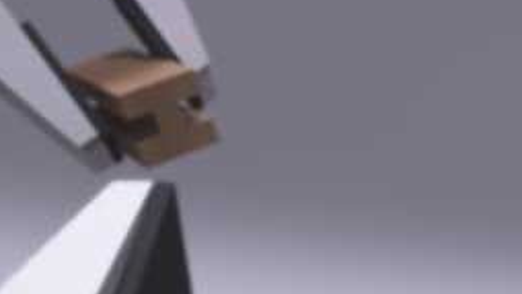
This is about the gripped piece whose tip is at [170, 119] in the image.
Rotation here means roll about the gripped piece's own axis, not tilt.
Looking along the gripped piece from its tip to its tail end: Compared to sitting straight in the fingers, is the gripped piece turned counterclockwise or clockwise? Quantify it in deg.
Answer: clockwise, 13 degrees
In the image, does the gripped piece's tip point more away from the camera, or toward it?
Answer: toward
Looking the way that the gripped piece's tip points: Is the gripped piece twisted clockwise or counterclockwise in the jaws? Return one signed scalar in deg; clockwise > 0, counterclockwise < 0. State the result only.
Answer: -13
